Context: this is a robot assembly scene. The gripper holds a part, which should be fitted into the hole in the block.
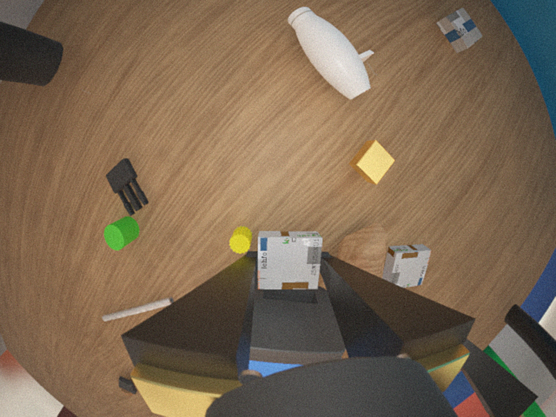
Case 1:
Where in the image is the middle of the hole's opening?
(290, 295)
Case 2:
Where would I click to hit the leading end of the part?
(287, 284)
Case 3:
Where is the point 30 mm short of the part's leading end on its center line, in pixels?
(289, 243)
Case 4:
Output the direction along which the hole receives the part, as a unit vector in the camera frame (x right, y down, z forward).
[-0.16, 0.96, 0.25]
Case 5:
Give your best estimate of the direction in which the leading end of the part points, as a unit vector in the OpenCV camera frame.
[-0.02, 0.98, 0.18]
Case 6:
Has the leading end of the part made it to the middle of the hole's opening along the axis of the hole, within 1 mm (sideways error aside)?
No
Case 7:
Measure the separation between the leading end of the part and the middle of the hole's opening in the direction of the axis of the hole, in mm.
13.6 mm
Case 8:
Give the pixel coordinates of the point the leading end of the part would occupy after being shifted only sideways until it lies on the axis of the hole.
(293, 280)
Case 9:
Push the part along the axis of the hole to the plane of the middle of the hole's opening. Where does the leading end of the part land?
(283, 299)
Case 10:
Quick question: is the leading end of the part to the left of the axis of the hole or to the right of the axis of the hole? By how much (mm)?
Left, 4.1 mm
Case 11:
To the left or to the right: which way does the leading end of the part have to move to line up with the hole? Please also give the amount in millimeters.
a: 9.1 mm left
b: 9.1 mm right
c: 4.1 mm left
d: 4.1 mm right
d
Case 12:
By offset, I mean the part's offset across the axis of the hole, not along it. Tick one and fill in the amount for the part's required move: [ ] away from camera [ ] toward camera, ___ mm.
Away from camera, 7.3 mm
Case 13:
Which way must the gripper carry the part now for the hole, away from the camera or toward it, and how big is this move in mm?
Away from the camera, 7.3 mm.
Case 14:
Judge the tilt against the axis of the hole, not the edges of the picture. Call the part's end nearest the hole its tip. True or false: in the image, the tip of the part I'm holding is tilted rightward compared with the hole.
True
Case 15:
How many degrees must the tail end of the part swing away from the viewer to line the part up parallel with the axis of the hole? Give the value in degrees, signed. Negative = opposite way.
-3
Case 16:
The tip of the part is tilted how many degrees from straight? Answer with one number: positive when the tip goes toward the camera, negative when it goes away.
+3°
